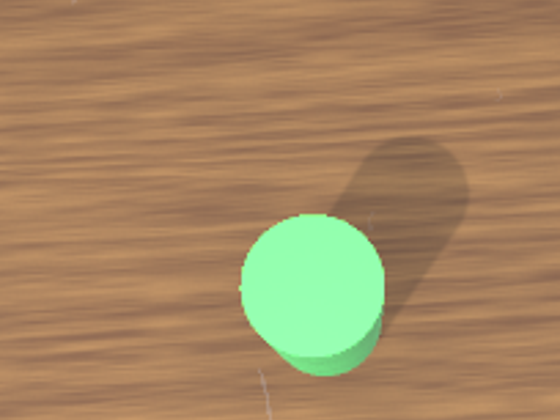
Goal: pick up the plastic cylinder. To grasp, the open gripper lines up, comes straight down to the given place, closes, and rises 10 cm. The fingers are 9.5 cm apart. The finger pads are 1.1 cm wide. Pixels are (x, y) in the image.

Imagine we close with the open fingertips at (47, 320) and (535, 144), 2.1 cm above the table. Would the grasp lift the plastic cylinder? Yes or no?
No
